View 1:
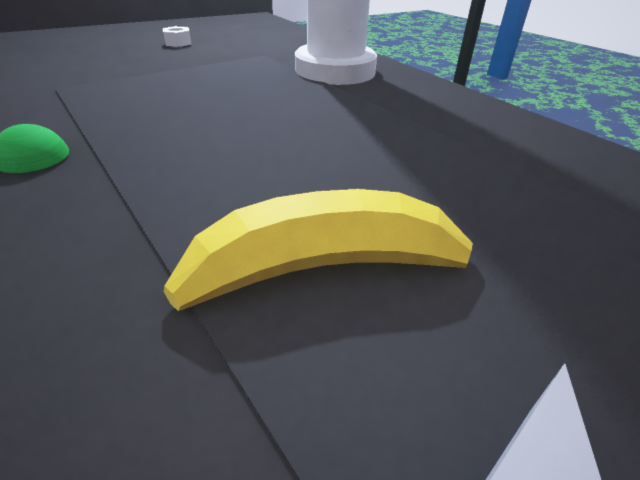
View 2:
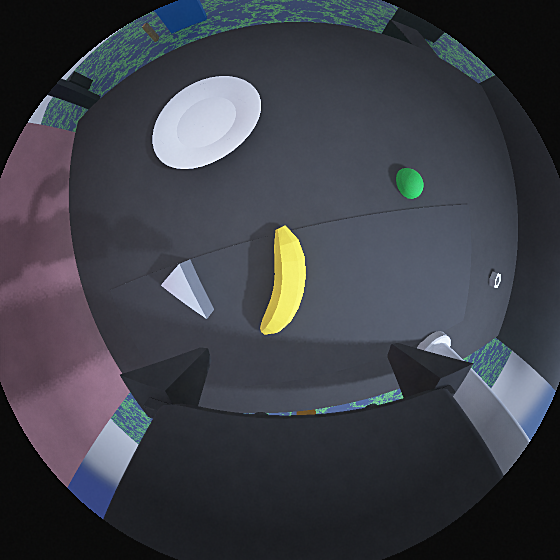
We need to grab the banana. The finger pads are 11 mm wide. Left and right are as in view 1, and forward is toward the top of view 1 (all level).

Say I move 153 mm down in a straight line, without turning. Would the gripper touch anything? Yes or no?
Yes
